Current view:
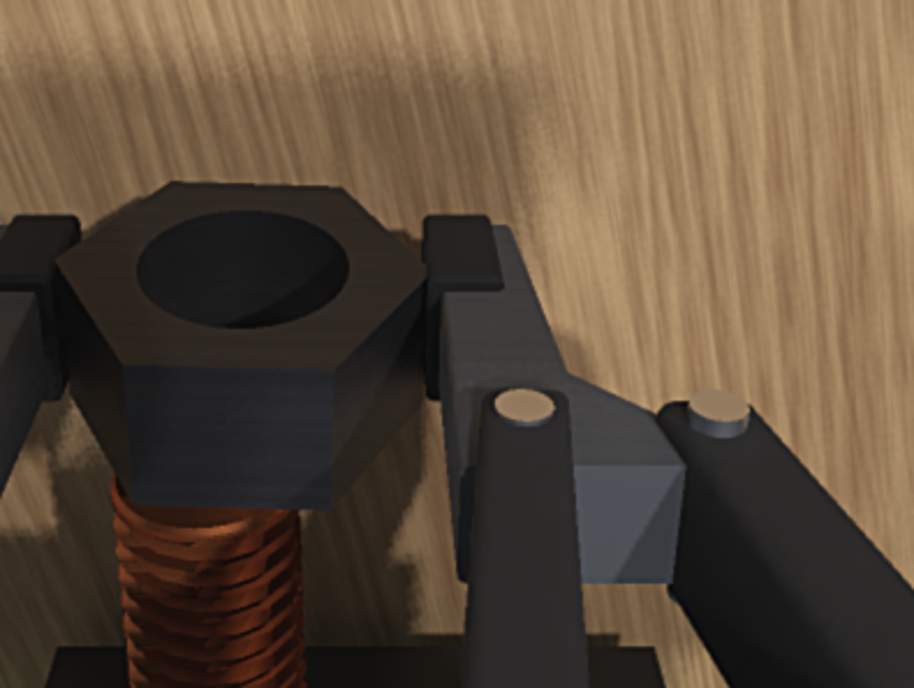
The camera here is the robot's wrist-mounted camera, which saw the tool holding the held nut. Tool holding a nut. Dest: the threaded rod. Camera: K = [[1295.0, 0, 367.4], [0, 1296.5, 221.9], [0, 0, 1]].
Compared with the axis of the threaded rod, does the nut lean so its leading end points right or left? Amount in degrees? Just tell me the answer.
Left, 1°
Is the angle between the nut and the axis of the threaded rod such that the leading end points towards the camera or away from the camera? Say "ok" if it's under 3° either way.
Away
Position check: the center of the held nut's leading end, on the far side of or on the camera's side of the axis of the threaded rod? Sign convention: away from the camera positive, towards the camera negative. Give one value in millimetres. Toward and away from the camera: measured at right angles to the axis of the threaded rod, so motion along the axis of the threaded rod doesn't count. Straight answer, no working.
4.8
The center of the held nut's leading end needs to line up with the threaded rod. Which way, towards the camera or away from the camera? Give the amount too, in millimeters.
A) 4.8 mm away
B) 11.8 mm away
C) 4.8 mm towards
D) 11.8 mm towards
C
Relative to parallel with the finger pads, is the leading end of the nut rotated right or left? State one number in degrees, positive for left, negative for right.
2
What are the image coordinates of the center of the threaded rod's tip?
[204, 473]
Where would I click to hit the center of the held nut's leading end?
[246, 400]
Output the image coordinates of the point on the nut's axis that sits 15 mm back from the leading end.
[244, 282]
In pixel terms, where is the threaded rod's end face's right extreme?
[292, 466]
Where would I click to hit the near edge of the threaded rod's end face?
[206, 528]
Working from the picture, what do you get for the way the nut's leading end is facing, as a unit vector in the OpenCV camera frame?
[-0.04, 0.85, 0.53]
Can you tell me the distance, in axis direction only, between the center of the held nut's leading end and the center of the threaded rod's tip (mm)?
5.3 mm
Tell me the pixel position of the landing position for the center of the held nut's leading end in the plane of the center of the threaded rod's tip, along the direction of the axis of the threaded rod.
[248, 443]
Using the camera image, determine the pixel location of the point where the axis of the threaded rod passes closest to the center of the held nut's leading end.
[202, 429]
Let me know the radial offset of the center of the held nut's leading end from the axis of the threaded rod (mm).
6.7 mm
